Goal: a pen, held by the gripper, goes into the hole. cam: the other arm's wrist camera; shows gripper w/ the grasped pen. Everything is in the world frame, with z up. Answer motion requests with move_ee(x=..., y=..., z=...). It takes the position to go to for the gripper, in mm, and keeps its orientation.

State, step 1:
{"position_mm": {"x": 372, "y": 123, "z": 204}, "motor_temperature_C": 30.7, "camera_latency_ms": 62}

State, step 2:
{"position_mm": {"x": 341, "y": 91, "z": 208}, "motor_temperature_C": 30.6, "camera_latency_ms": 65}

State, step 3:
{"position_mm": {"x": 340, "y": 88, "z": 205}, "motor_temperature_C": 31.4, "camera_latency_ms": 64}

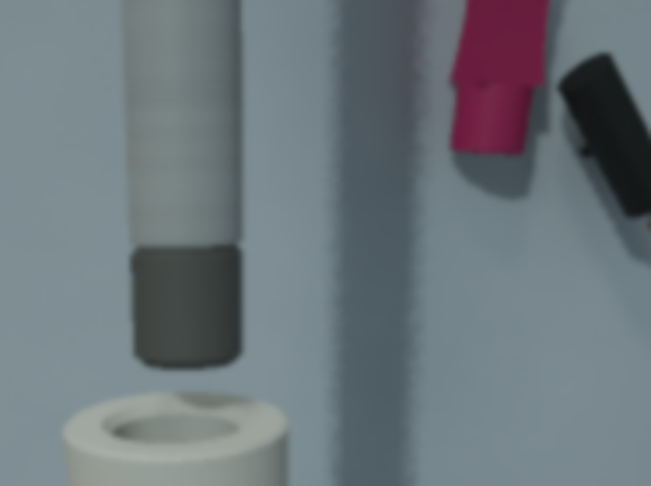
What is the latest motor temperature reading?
31.4 C

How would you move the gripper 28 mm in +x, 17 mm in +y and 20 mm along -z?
move_ee(x=368, y=105, z=185)
